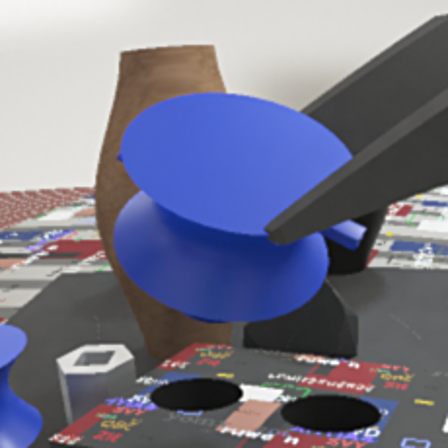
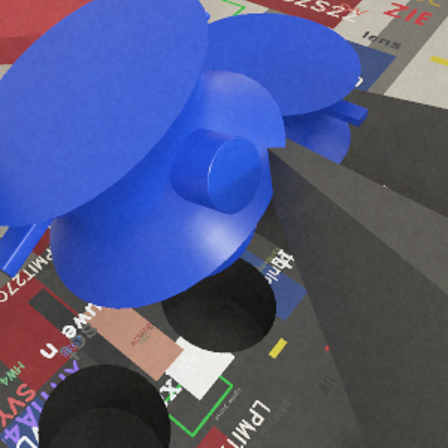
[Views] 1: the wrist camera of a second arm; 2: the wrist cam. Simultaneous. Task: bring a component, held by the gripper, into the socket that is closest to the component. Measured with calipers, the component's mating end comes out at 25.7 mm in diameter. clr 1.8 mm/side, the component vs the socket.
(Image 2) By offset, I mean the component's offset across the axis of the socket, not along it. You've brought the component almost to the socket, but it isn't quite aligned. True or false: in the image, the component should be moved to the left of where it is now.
False
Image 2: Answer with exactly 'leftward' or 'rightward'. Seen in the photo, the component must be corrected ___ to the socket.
rightward
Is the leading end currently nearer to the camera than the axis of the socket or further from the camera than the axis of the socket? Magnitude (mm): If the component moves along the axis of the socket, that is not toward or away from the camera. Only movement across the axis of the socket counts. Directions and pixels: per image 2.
5.1 mm nearer
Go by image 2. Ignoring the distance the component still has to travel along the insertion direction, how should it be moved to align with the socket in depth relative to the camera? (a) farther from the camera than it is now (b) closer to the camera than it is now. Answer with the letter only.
a
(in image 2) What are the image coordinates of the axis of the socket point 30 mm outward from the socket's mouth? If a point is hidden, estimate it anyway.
(228, 222)
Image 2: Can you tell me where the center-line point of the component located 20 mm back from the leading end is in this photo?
(159, 178)
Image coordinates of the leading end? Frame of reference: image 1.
(211, 291)
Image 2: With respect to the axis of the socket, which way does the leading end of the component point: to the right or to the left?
Right
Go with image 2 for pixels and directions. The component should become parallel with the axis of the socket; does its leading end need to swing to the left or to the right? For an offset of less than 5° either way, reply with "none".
Left
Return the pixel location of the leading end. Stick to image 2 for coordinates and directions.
(208, 228)
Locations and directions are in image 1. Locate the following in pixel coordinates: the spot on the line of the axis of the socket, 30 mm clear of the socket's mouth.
(192, 299)
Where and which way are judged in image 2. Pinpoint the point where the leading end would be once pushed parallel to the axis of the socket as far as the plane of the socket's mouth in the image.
(198, 313)
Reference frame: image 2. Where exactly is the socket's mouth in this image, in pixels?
(218, 299)
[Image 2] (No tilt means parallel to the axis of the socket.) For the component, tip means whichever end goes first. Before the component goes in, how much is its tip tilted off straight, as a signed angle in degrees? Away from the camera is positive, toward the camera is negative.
+9°
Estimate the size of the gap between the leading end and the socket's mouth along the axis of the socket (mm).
33.1
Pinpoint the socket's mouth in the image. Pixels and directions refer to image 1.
(196, 394)
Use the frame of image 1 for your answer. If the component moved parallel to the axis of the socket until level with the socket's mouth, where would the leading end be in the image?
(214, 398)
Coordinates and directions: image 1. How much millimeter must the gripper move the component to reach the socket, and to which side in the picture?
5.4 mm to the left
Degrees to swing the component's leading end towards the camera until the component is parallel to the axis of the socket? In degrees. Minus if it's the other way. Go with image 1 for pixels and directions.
34
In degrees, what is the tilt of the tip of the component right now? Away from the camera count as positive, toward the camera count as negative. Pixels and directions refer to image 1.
+34°
